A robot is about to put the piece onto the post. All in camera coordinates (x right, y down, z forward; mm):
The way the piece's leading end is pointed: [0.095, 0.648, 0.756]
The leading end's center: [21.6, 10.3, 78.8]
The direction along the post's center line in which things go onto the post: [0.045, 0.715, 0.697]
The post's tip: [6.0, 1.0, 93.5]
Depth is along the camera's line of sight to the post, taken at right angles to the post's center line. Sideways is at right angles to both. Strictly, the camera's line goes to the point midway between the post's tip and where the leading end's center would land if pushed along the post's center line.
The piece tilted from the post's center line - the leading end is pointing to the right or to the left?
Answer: Right
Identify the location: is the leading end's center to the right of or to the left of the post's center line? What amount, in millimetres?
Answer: 19 mm right
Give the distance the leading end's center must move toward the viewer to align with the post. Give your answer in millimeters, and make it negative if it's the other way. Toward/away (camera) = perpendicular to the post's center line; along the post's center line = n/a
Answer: -14
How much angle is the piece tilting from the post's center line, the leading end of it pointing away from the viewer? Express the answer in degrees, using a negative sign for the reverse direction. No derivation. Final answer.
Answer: +6
